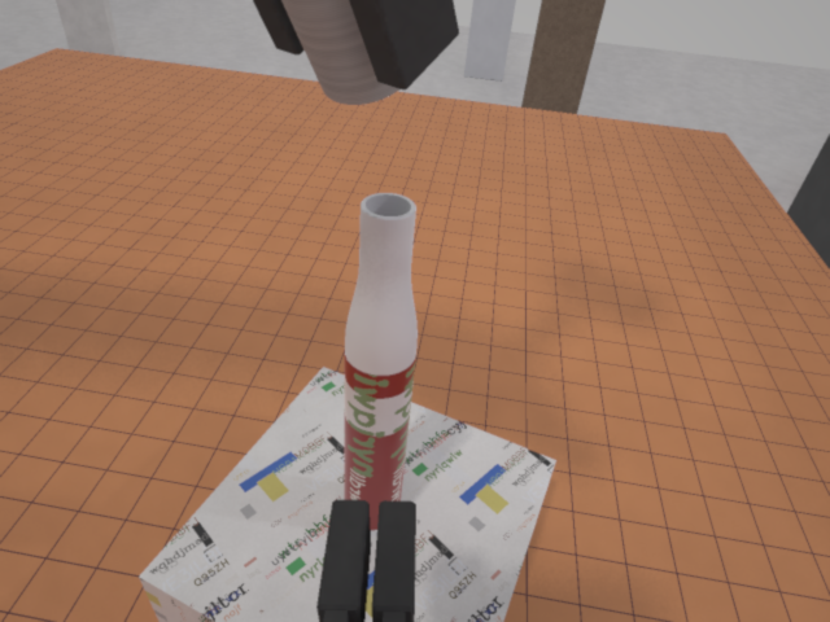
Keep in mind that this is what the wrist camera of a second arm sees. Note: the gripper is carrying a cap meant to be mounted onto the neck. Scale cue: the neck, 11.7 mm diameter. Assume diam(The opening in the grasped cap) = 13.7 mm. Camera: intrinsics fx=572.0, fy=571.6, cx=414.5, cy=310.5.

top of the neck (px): (388, 205)
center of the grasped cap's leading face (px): (370, 70)
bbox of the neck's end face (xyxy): [360, 192, 416, 219]
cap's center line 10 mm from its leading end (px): (350, 15)
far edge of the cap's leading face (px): (367, 40)
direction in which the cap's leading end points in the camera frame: [0.24, 0.51, 0.83]
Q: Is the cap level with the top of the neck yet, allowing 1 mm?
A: no
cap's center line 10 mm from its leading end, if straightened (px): (372, 4)
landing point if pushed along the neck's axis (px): (366, 219)
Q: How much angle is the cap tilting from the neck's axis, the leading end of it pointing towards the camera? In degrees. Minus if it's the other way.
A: -19.9
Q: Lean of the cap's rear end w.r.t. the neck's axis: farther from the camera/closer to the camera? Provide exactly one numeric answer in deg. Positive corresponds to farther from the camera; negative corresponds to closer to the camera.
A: -19.9
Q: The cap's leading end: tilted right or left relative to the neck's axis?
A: right
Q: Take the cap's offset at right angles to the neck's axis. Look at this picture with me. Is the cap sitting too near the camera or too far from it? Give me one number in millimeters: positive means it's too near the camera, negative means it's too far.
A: +6 mm
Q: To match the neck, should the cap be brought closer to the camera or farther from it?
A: Farther
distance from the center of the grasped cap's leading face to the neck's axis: 8 mm
